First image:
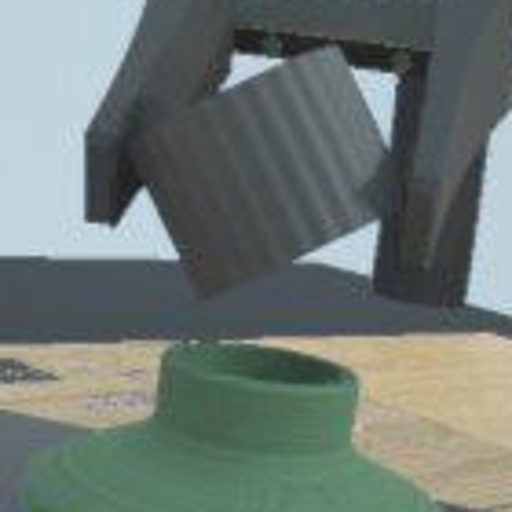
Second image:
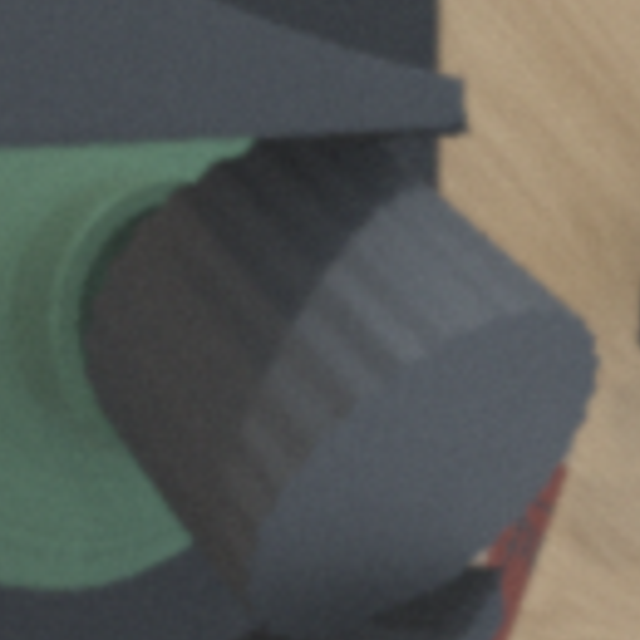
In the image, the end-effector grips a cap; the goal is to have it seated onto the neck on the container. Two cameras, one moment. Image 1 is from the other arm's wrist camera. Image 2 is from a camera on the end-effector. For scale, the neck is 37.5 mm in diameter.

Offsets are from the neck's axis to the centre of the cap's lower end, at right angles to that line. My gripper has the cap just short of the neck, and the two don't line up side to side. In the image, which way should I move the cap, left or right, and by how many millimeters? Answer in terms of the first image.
Left, 5.4 mm

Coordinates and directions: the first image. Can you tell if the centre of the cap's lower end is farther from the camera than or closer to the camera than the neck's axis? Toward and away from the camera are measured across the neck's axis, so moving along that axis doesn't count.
Farther

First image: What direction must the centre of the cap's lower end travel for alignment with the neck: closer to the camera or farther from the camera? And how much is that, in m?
Closer, 0.0026 m

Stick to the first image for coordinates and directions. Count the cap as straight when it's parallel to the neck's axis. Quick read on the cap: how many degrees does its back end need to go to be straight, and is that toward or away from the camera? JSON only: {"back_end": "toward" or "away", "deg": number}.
{"back_end": "toward", "deg": 5}
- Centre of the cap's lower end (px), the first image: (306, 251)
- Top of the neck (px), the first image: (261, 363)
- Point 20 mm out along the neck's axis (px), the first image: (276, 256)
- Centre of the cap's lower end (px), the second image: (260, 297)
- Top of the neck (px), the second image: (183, 322)
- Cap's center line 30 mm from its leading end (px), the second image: (428, 479)
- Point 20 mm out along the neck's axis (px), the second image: (279, 337)
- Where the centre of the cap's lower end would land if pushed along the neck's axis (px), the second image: (159, 285)
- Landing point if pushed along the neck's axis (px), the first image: (290, 364)

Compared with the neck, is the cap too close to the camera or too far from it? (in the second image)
Too close
